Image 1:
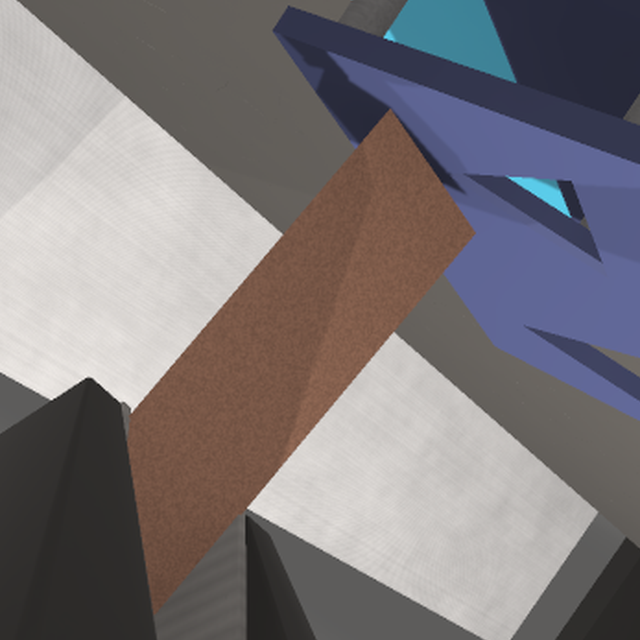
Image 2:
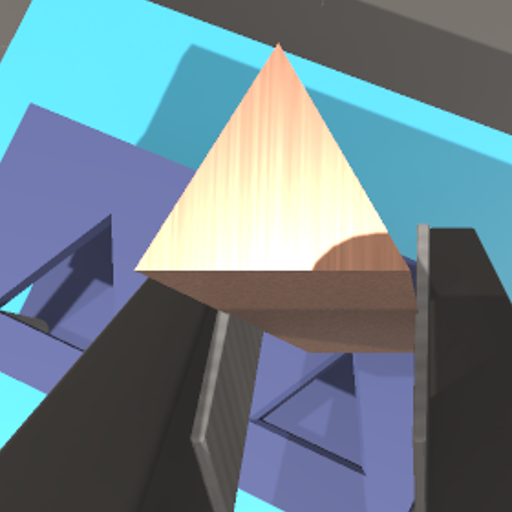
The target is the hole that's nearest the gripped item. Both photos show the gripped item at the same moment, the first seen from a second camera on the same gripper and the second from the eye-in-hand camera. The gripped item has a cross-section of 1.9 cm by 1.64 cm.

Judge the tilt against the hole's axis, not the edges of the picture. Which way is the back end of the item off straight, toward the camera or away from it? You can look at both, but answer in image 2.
Toward the camera, by 10°.
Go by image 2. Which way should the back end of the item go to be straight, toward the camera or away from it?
Away from the camera, by 10°.
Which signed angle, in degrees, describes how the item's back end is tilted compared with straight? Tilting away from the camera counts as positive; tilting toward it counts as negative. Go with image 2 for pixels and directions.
-10°
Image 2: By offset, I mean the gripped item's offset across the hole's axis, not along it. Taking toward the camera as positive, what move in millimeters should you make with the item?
-3 mm
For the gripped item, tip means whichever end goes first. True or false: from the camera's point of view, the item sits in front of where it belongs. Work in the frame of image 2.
True
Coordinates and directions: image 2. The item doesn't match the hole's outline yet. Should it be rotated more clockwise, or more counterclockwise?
It should be rotated more clockwise.
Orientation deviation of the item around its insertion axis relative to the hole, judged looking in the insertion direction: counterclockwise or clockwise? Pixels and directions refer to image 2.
counterclockwise
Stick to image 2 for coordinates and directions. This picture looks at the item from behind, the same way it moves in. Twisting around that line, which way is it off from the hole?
Counterclockwise.
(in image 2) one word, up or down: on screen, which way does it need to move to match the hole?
down
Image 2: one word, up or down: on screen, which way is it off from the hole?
up
